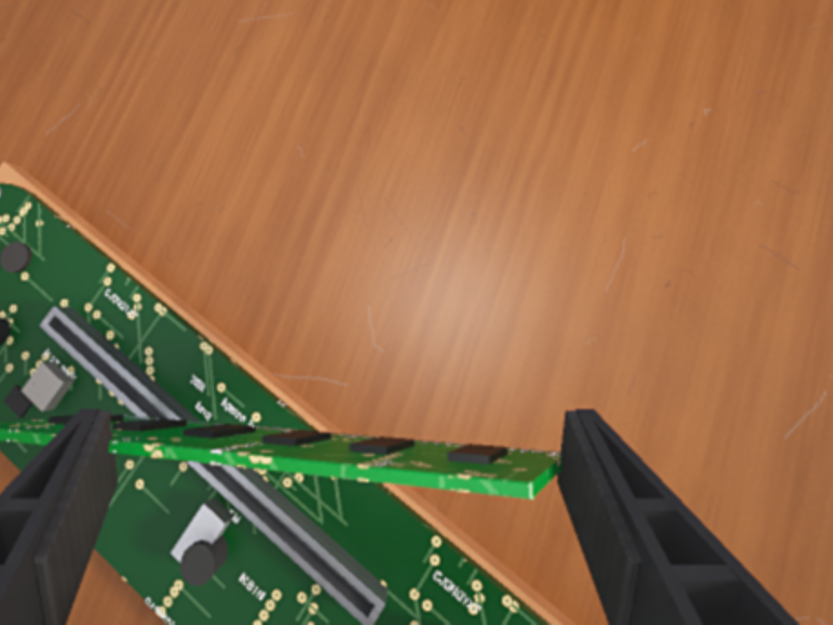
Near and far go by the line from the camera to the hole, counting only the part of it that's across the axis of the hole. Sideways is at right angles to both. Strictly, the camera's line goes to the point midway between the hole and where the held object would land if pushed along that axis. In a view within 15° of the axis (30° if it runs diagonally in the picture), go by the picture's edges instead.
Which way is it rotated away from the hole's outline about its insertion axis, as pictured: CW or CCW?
CCW

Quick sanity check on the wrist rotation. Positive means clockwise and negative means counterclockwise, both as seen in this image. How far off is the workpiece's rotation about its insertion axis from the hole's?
-34.3°

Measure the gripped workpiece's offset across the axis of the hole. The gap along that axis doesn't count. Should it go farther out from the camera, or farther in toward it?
Farther out from the camera, 27.2 mm.

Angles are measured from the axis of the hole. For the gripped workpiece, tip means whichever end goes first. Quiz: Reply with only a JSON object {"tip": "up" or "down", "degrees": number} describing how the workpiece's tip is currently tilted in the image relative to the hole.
{"tip": "down", "degrees": 10.3}

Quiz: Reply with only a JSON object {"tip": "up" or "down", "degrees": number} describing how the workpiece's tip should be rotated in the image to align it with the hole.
{"tip": "up", "degrees": 10.3}

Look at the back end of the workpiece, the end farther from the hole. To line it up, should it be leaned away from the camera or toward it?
Toward it

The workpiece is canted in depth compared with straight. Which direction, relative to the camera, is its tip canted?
Toward the camera

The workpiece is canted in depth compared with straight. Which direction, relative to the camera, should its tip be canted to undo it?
Away from the camera
